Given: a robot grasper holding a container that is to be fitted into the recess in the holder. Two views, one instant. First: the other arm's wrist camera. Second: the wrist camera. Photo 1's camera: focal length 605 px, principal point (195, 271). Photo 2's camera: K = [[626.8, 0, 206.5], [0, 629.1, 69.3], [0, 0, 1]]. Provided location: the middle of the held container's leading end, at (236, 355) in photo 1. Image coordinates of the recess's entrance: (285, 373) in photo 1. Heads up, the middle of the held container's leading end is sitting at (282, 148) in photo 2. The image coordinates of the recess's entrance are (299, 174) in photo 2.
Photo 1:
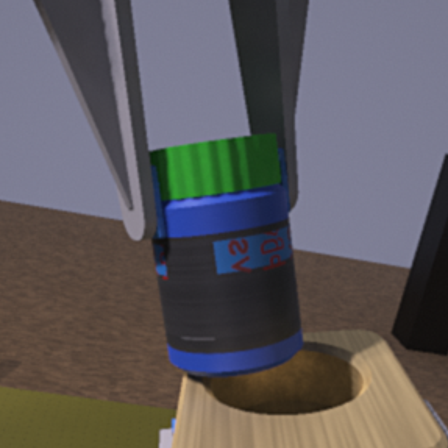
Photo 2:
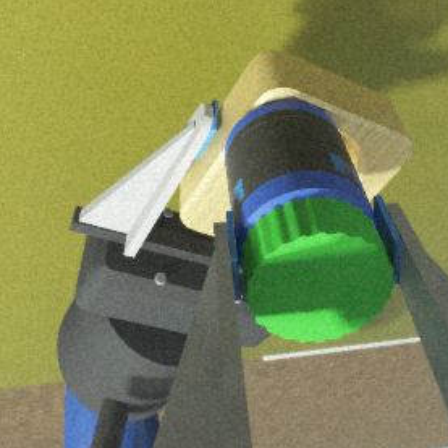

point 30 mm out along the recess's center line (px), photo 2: (317, 249)
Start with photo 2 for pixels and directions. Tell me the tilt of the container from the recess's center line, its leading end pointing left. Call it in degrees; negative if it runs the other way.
2
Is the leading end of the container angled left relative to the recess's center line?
yes
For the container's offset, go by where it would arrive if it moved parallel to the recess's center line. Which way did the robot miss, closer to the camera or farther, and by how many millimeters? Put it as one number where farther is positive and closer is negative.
-14 mm
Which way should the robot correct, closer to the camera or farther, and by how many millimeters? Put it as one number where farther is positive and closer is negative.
+14 mm
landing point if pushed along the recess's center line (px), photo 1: (237, 362)
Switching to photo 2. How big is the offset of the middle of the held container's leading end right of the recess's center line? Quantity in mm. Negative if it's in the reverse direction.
-3
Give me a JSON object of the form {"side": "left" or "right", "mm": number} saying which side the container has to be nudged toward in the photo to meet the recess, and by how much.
{"side": "right", "mm": 3}
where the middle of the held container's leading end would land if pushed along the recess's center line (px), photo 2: (281, 144)
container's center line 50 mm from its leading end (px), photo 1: (211, 167)
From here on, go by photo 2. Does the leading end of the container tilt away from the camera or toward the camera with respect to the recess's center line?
away
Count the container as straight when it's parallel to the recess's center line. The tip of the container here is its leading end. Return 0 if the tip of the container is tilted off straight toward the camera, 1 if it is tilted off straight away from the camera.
1
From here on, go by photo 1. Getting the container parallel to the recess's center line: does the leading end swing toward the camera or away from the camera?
away
